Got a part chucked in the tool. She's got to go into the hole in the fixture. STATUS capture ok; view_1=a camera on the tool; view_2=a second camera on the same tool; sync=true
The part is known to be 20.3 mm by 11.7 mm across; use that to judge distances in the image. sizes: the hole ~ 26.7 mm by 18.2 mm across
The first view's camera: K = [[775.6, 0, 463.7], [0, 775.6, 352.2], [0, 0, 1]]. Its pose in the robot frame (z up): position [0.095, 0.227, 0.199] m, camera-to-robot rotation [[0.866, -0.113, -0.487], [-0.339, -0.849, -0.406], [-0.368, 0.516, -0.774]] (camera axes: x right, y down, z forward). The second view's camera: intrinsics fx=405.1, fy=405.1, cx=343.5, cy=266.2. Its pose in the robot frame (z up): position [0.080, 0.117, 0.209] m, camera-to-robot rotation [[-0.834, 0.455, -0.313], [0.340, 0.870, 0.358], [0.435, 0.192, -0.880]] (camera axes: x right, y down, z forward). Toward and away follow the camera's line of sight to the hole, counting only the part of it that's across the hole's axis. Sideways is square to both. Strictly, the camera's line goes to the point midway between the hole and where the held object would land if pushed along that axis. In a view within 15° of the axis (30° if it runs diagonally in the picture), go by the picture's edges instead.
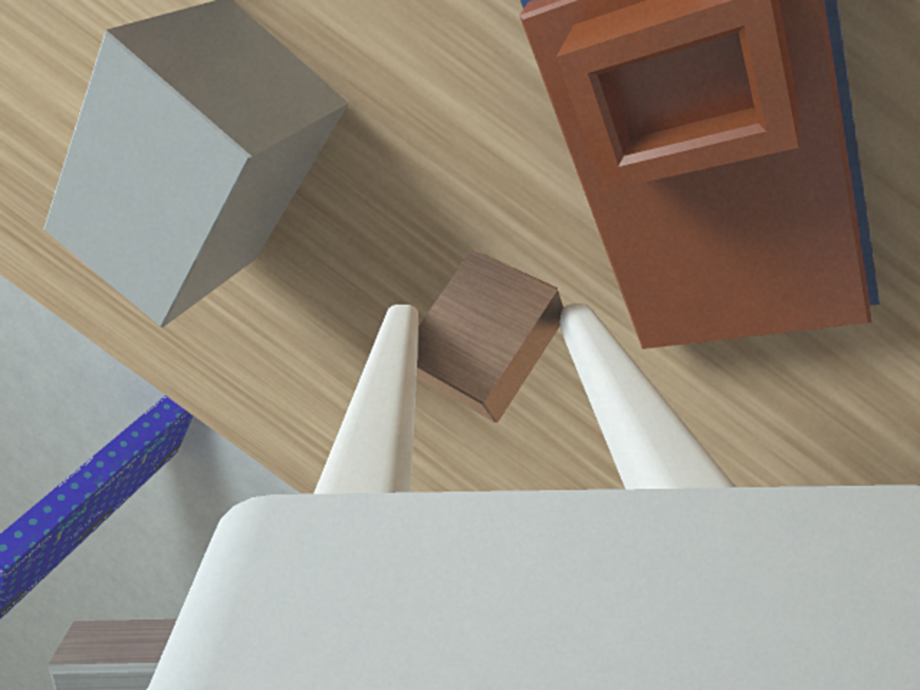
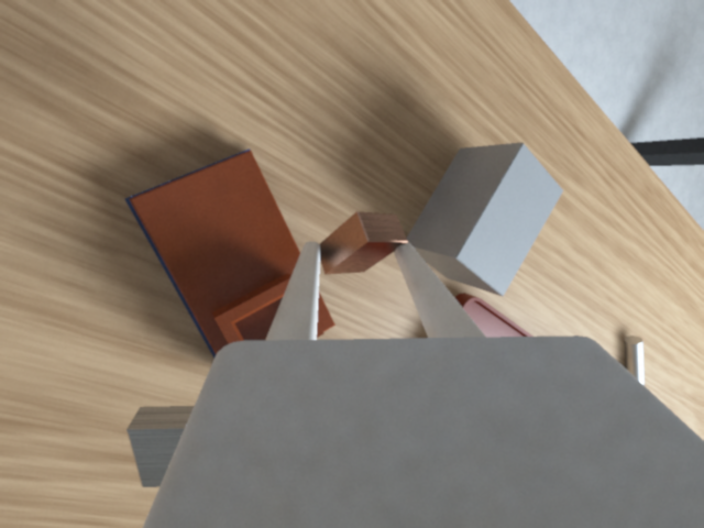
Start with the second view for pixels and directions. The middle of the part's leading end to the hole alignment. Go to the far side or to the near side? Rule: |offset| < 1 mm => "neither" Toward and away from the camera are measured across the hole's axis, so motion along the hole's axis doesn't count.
Near side

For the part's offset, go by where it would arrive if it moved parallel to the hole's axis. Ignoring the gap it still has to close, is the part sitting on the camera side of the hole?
No

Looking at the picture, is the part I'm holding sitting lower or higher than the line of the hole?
higher

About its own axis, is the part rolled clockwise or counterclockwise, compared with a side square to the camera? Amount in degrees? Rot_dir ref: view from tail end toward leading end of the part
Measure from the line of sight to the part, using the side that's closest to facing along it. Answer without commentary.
26 deg clockwise

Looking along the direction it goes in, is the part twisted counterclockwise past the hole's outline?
No.

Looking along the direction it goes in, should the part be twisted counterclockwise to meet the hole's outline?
Yes.

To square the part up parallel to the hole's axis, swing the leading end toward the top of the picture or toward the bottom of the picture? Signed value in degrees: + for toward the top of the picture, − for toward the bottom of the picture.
32

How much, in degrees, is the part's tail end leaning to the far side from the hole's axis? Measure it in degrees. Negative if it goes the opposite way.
7

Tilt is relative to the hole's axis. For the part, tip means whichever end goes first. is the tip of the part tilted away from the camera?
no

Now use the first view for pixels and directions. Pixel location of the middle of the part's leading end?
[520, 281]

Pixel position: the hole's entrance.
[676, 101]

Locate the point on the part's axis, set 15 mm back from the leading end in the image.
[480, 341]

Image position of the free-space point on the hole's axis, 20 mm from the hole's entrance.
[663, 151]

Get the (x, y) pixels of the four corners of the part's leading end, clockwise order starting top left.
[475, 249], [557, 287], [565, 312], [487, 275]

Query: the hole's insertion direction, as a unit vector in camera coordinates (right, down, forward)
[0.30, -0.66, 0.69]

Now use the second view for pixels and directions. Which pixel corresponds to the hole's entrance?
[272, 326]

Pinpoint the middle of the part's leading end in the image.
[340, 260]

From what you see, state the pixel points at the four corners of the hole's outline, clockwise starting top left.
[235, 323], [289, 293], [307, 328], [254, 359]

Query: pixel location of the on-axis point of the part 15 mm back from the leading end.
[363, 242]

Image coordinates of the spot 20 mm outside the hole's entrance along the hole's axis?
[282, 335]

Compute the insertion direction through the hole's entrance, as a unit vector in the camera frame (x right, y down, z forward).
[-0.37, -0.04, 0.93]

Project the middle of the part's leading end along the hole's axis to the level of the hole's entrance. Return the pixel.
[318, 259]

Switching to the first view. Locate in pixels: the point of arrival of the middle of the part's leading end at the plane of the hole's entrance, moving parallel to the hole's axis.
[550, 209]

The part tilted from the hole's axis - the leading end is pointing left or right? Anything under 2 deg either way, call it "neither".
Right

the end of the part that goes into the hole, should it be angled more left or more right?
left

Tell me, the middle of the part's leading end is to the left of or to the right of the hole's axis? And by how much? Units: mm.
17 mm left

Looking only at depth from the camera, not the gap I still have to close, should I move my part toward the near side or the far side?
Toward the near side.
